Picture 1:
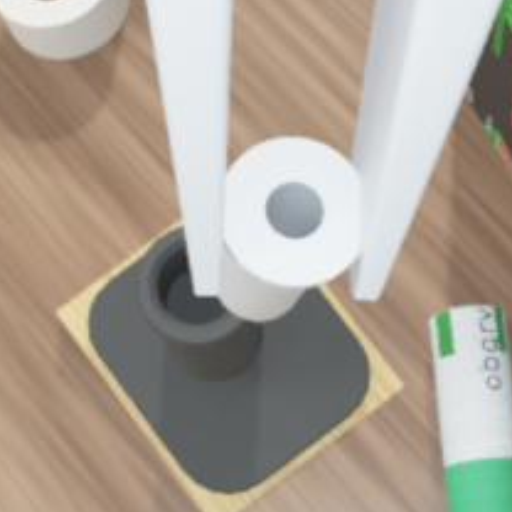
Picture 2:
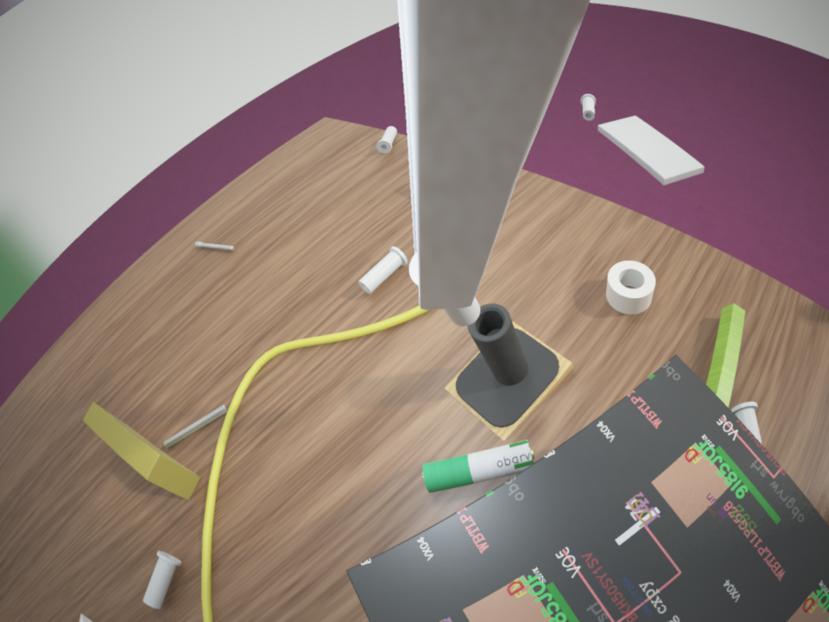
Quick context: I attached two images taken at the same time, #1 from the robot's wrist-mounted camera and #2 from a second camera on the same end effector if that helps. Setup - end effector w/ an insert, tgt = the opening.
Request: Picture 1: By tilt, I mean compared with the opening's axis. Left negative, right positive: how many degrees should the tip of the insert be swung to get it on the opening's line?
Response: 7°
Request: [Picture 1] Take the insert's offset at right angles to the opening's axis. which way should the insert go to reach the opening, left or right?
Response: left
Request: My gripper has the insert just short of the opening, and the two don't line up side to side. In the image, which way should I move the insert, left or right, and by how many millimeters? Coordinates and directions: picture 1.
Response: Left, 9.8 mm
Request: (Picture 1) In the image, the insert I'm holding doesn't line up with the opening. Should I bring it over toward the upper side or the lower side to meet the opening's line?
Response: upper
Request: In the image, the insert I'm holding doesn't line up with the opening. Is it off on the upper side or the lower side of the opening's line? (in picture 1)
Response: lower
